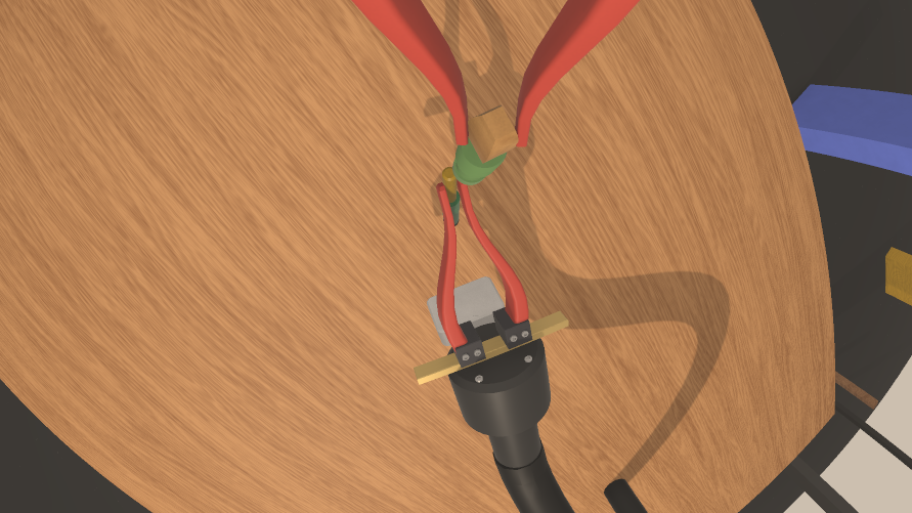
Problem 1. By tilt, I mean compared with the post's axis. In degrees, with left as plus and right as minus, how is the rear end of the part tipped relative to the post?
-4.2°
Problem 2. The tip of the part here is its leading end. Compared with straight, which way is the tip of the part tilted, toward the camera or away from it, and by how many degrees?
Away from the camera, 8.1°
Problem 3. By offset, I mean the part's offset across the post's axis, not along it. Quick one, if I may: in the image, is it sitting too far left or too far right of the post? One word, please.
right
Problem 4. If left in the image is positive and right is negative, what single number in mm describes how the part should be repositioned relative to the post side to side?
+9.7 mm
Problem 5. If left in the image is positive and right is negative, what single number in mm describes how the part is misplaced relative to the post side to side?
-9.7 mm
